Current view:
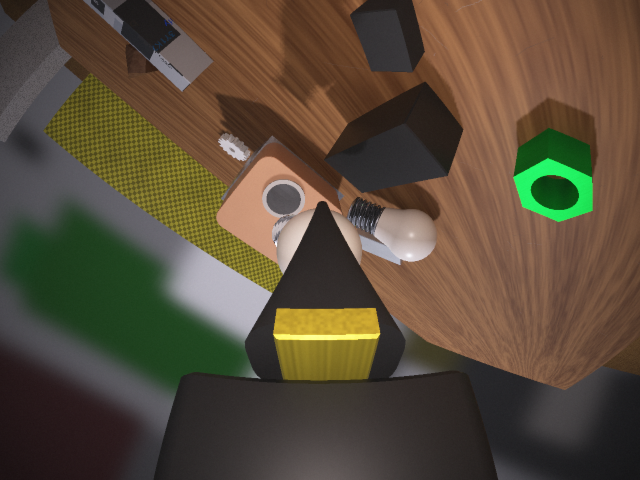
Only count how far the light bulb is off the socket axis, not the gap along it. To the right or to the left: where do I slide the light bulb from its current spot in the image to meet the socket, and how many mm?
To the left, 6.8 mm
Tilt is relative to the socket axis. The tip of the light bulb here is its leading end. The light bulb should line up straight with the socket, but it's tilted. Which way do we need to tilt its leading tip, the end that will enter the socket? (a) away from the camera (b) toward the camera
b
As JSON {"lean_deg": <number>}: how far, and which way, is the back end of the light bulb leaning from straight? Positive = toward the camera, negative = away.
{"lean_deg": 25}
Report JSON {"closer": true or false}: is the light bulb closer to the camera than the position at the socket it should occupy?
{"closer": false}
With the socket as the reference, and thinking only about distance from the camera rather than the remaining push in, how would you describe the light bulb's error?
Further from the camera than the target
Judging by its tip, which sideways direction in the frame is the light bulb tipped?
Left
